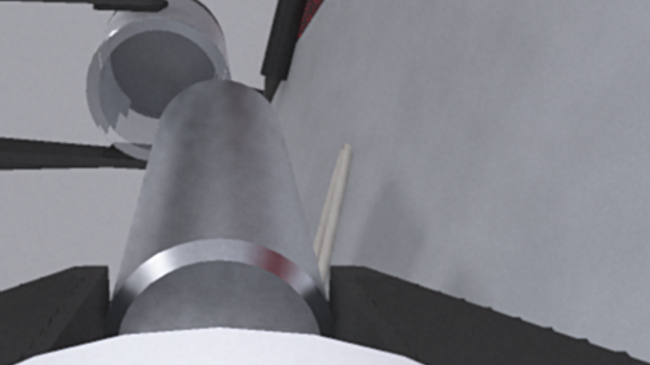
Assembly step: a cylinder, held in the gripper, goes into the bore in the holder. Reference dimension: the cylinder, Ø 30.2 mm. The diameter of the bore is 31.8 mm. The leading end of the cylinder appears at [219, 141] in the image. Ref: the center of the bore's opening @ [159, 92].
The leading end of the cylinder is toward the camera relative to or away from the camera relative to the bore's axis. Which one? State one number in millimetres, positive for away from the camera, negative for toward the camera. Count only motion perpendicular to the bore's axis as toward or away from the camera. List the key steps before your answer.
Tip at [219, 141], bore at [159, 92]
Gap along the axis ≈ 25.1 mm
Pushed straight in, it lands at [216, 112]
Its miss has a component of 18.5 px away from the camera
Scale that way ≈ 3.77 px/mm
Offset = 18.5 / 3.77 = 4.9 mm
So: 4.9
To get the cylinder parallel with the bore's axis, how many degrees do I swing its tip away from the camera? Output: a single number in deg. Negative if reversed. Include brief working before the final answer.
If it were straight, the cylinder would be seen about 18° from end-on
It's seen about 15° from end-on
Its rear end leans 18 - 15 = 3° toward the camera, so its tip points away from the camera
So: -3
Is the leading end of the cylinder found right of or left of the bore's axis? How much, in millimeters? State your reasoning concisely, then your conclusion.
Tip at [219, 141], bore at [159, 92]
Gap along the axis ≈ 25.1 mm
Pushed straight in, it lands at [216, 112]
Its miss has a component of 57.5 px right
Scale that way ≈ 3.81 px/mm
Offset = 57.5 / 3.81 = 15.1 mm
So: right, 15.1 mm
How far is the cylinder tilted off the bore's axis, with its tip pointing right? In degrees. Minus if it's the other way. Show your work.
Tip at [219, 141]
50 mm back along its center line: [219, 211]
If it were straight, that would be at [227, 223]
The difference has a component of 8.1 px left
At about 5.35 px/mm, that's 8.1 / 5.35 = 1.5 mm
Its rear end leans asin(1.5 / 50) = 2° that way, so its tip points right
So: 2
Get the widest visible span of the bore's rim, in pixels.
123 px
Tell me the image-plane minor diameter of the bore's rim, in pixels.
119 px
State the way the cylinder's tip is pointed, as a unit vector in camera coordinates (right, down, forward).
[0.00, -0.42, 0.91]
